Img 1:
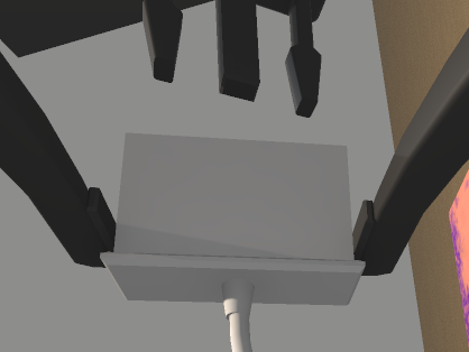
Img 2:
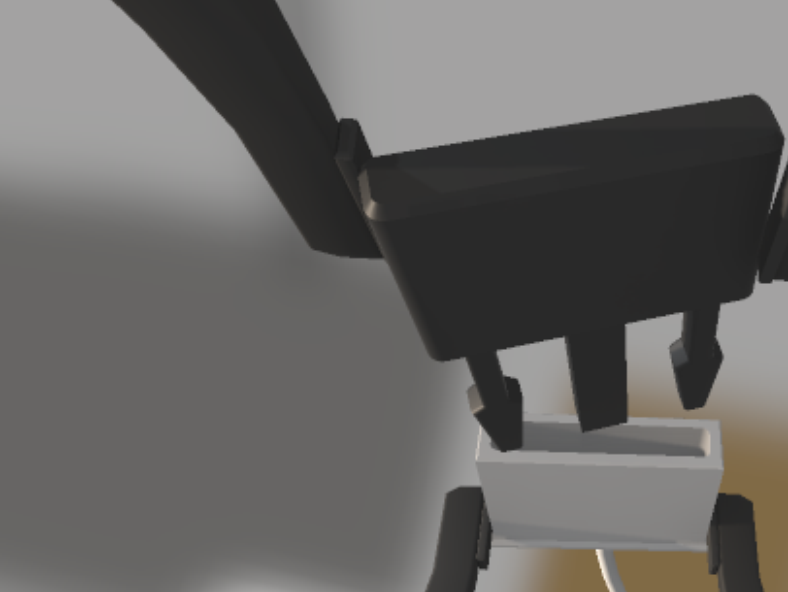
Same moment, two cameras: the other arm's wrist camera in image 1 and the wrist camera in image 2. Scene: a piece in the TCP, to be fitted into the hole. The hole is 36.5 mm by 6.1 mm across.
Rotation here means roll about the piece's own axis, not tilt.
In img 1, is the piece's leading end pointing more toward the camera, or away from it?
toward

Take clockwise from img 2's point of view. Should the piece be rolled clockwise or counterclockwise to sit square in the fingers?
clockwise

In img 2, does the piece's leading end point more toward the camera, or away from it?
away
